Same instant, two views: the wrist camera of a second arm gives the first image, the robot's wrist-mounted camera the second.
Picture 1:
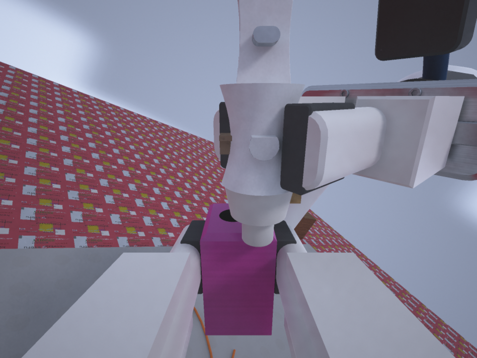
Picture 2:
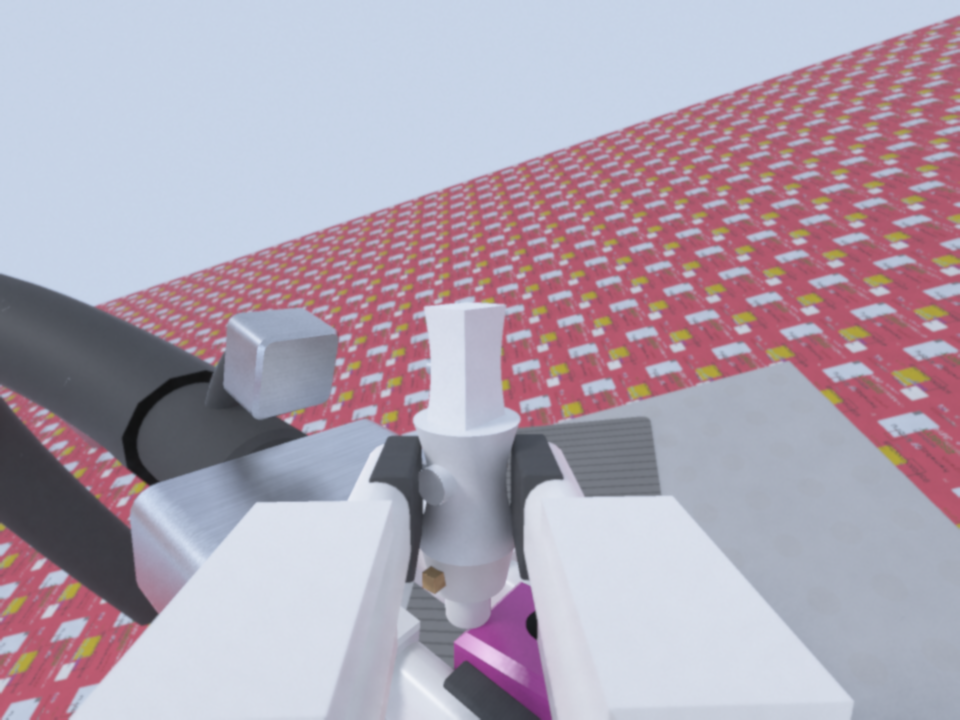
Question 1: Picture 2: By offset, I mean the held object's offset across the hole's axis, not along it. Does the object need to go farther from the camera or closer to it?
Closer to the camera, by 3.0 mm.
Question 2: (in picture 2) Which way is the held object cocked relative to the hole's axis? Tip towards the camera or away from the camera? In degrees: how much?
0°
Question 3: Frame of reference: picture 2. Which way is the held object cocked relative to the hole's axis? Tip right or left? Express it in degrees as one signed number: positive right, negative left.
0
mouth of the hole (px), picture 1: (233, 215)
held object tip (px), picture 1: (257, 238)
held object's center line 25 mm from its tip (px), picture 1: (259, 174)
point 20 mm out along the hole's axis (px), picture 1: (233, 172)
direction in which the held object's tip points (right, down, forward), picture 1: [0.00, 0.95, 0.32]
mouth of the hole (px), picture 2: (550, 625)
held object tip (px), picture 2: (468, 613)
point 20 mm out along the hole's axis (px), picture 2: (552, 554)
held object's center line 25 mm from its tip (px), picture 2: (467, 526)
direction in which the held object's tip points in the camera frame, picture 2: [0.00, 0.98, 0.20]
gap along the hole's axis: 0.1 mm
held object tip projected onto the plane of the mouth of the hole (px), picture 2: (468, 613)
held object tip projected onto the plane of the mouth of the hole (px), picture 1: (257, 238)
